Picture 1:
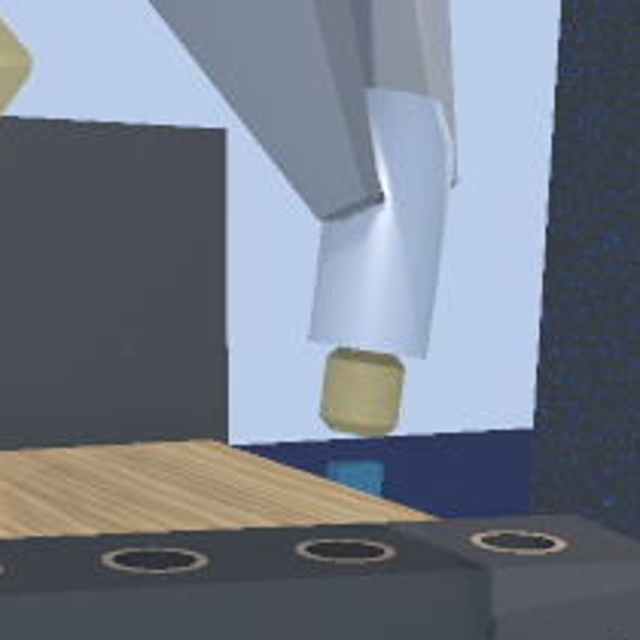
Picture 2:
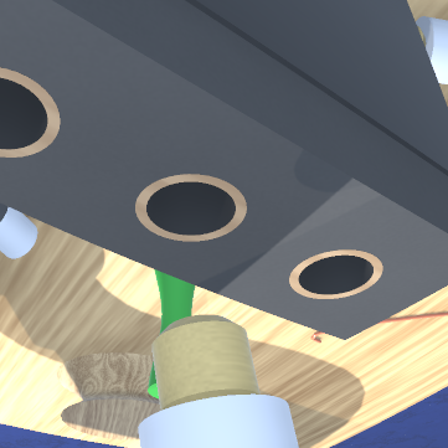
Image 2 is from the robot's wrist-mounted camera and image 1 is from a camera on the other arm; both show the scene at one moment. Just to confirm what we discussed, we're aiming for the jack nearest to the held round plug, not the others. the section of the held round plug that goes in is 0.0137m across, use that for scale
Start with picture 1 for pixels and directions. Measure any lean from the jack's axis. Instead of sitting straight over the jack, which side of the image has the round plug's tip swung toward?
Left
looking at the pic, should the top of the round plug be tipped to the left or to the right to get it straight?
left
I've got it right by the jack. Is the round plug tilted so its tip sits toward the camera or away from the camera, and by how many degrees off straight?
Tip toward the camera, 5°
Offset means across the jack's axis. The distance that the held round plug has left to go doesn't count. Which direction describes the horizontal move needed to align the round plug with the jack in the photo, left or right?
Left
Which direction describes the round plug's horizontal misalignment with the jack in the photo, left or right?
Right
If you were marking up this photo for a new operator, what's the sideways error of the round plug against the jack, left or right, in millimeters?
Right, 1.5 mm
